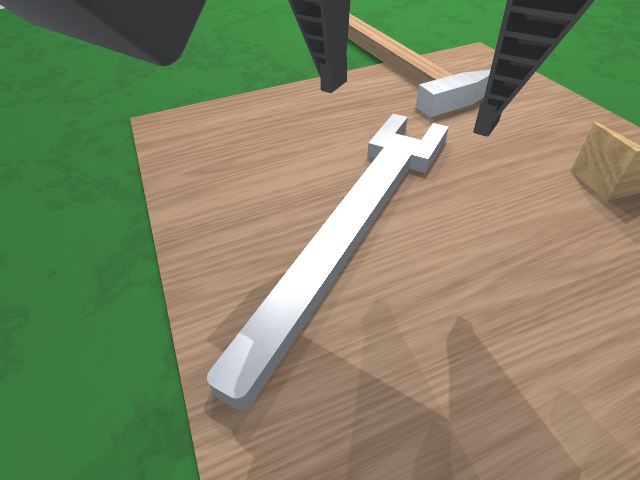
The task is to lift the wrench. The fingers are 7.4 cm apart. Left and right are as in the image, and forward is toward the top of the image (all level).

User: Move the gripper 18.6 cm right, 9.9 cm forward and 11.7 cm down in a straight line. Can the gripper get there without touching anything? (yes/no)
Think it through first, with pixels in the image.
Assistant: Path of the gripper's tip: [403, 104] to [592, 169]
Height above the table: 8.4 cm to -3.3 cm
After 12.7 cm, a finger hits the wooden wedge at [620, 140].
Answer: no
